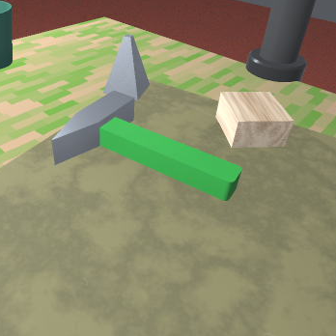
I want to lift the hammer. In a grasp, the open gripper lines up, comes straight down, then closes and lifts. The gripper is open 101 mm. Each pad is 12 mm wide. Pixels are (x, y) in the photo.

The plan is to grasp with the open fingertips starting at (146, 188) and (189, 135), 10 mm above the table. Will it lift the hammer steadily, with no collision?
No.
